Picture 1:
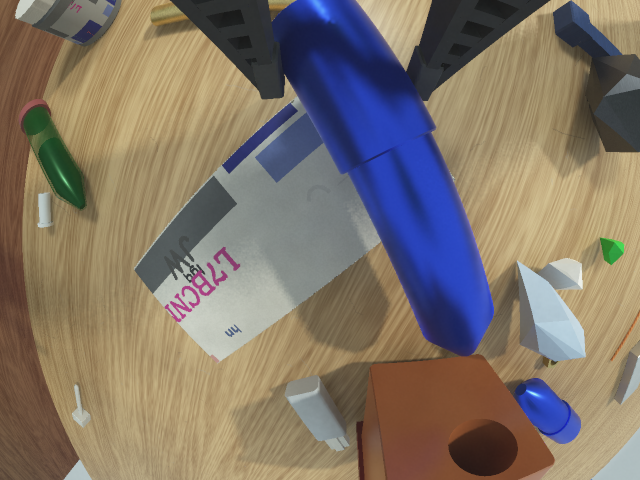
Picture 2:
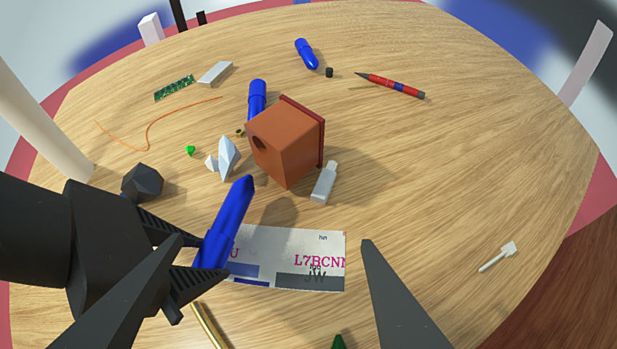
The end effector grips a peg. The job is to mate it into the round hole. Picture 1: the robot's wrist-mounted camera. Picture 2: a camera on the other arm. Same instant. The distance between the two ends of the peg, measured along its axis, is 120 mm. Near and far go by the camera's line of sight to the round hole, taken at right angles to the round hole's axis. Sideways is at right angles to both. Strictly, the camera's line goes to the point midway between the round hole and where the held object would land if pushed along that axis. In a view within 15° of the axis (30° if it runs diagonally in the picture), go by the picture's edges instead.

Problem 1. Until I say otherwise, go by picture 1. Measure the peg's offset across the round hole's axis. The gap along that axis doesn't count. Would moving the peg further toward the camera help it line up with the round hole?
Yes
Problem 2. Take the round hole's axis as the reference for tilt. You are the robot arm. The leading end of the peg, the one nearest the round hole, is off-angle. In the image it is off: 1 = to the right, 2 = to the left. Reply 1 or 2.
1
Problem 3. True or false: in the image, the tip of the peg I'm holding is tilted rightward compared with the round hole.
True
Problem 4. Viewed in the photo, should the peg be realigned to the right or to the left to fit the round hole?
Right
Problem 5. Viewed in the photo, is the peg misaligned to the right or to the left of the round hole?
Left
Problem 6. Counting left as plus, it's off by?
20 mm
